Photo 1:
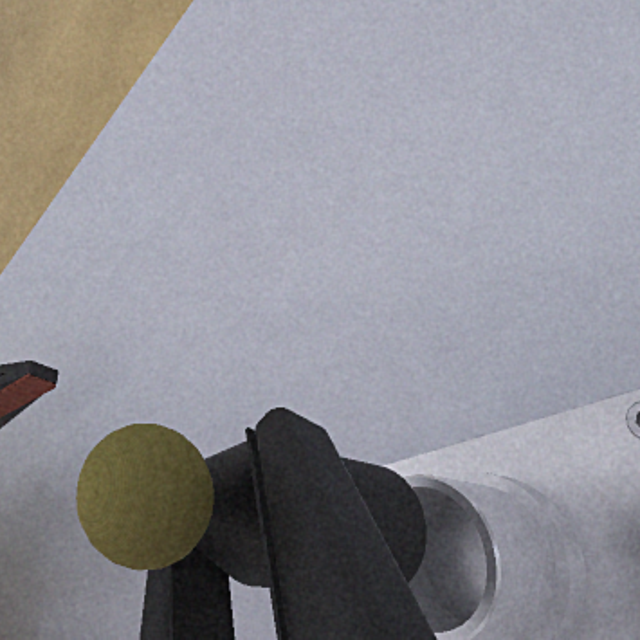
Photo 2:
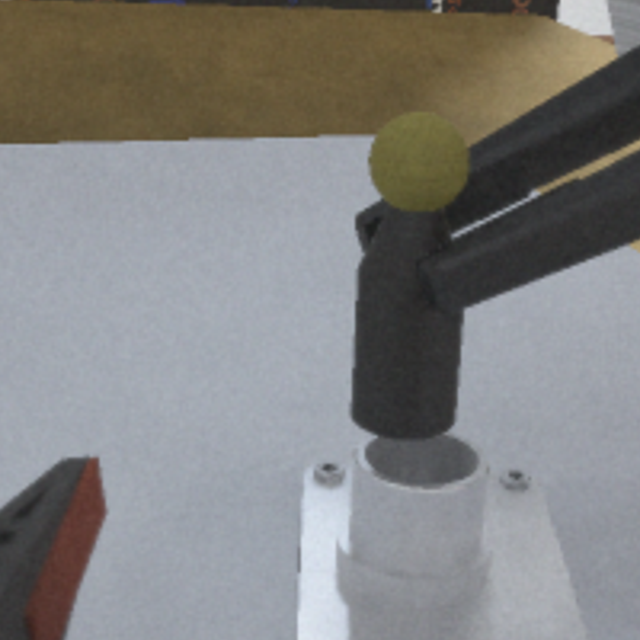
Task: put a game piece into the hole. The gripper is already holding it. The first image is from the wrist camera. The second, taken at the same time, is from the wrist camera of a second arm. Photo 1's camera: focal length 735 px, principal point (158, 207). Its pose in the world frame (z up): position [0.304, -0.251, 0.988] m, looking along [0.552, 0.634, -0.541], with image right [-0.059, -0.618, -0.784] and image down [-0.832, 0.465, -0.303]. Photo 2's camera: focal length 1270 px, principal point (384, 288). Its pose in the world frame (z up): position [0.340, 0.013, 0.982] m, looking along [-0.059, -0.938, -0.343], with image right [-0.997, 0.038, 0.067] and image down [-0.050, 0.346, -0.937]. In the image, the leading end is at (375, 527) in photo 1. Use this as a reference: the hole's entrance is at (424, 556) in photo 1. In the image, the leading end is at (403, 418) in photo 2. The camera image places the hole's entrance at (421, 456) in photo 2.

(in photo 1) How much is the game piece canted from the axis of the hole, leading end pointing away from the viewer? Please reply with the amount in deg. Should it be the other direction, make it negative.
+1
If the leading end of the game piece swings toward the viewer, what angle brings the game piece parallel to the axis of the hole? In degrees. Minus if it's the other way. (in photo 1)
+1
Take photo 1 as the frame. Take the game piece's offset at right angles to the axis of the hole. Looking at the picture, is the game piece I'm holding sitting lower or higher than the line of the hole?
higher
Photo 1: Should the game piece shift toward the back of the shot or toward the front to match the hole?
Toward the front
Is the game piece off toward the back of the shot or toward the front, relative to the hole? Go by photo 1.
Toward the back
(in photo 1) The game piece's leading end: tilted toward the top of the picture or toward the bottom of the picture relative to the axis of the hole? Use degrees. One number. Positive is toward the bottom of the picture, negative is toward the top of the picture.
+1
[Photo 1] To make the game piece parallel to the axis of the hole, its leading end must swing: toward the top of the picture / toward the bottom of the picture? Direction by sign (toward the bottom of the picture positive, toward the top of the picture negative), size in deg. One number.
-1
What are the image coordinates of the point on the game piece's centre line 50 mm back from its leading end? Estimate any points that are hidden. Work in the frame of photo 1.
(103, 488)
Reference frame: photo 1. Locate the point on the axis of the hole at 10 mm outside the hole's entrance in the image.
(382, 553)
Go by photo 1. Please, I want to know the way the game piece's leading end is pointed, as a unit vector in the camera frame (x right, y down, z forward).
[0.77, 0.33, 0.55]
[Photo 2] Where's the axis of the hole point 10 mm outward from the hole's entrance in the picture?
(426, 403)
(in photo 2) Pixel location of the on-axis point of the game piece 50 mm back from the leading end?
(421, 125)
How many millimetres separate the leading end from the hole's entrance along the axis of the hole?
7.9 mm
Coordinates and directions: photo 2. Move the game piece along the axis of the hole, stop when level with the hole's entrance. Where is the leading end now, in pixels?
(399, 460)
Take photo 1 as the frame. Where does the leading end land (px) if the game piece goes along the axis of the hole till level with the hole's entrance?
(407, 531)
